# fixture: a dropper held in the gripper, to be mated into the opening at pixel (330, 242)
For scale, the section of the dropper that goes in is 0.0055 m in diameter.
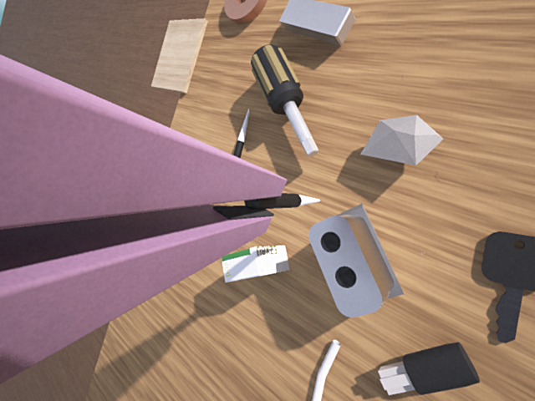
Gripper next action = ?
Move the dropper 21.7 mm toward the bottom of the picture and 3.6 mm to the near side. Then push it straight in.
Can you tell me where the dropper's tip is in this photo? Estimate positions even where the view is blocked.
(318, 200)
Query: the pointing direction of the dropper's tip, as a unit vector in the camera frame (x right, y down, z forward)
[0.53, 0.00, 0.85]
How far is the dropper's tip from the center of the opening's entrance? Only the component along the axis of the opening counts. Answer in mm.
1.8 mm
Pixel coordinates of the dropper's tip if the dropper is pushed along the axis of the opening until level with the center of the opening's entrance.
(320, 200)
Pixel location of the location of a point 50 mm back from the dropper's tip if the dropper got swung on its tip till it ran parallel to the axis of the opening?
(267, 196)
